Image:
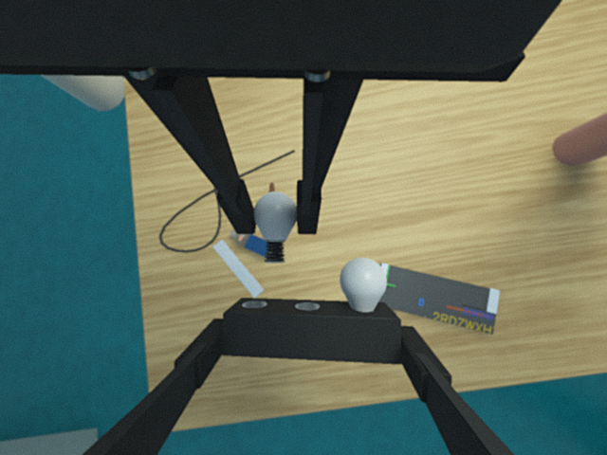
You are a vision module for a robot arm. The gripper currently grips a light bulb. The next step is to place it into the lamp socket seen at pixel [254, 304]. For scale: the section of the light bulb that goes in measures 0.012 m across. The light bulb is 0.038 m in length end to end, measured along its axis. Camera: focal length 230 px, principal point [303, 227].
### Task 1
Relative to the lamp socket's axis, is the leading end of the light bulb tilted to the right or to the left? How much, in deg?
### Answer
0°
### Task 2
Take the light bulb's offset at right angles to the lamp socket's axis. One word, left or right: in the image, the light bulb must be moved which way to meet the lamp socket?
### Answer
left
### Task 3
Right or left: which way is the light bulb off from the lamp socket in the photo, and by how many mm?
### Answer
Right, 10.4 mm
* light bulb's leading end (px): [274, 262]
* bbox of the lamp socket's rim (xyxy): [242, 300, 267, 308]
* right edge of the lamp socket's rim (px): [267, 303]
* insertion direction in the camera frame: [-0.01, 1.00, -0.02]
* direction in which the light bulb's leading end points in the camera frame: [-0.02, 1.00, -0.06]
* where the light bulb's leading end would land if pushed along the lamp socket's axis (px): [274, 305]
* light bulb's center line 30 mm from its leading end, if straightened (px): [275, 207]
